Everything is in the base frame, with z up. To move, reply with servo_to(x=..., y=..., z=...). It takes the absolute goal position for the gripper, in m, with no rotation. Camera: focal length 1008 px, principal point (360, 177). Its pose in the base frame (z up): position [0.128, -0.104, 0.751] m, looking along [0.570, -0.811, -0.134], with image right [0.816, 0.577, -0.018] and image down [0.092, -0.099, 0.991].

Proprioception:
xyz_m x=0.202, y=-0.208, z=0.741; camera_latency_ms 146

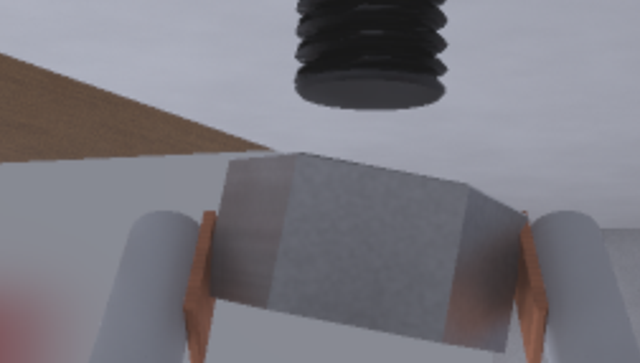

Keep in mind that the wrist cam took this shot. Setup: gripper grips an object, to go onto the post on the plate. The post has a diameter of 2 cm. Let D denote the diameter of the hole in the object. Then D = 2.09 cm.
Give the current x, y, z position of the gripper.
x=0.202, y=-0.208, z=0.741
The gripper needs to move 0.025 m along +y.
servo_to(x=0.202, y=-0.183, z=0.741)
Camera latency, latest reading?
146 ms
